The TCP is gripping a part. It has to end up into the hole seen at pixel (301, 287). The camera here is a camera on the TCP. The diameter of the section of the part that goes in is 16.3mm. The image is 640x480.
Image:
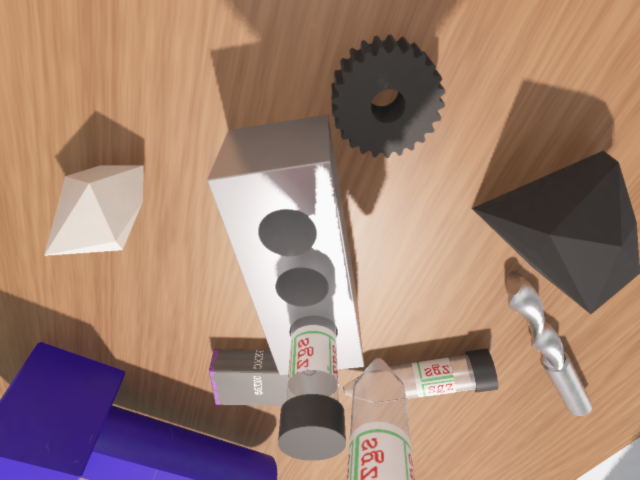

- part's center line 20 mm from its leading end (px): (379, 403)
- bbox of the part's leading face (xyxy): [372, 358, 384, 368]
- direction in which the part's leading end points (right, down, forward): [0.12, -0.34, 0.93]
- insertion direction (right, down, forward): [0.00, -0.61, 0.79]
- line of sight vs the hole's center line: 44°
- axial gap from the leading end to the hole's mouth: 11.3 mm
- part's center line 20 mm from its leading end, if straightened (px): (385, 417)
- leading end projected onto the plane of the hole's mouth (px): (375, 337)
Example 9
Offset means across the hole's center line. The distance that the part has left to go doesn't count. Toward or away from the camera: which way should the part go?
Toward the camera
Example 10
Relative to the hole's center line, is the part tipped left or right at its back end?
left
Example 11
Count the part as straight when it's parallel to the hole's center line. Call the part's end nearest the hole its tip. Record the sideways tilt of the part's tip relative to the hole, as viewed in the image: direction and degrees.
Right, 6°
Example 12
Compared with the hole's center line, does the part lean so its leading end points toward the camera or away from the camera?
away
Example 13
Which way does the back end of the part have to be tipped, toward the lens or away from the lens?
Away from the lens
